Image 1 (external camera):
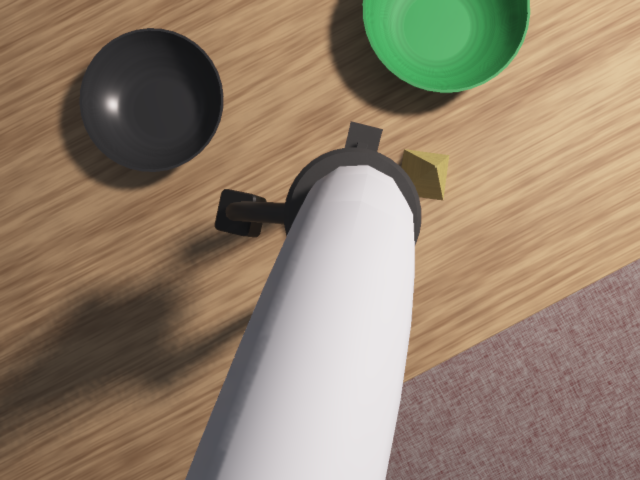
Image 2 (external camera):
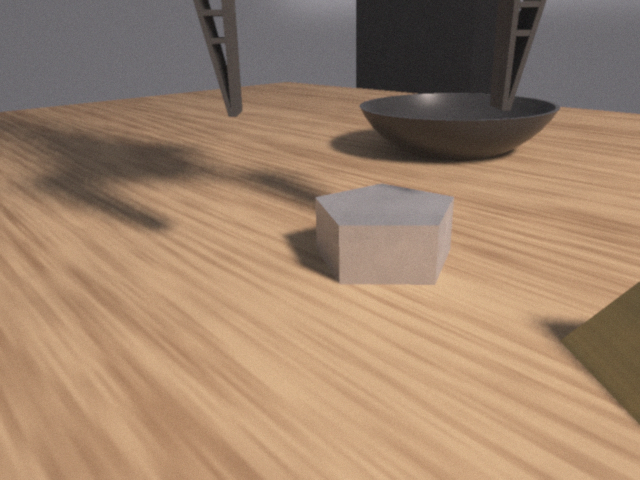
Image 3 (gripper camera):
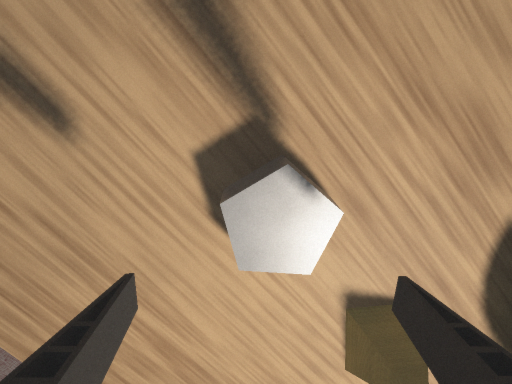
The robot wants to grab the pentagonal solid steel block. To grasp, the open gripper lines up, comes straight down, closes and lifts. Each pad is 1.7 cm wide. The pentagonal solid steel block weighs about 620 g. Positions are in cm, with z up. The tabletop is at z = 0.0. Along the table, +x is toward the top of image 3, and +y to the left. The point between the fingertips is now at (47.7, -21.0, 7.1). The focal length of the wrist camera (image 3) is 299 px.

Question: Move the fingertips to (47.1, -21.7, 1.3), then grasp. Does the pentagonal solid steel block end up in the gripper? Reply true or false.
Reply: true
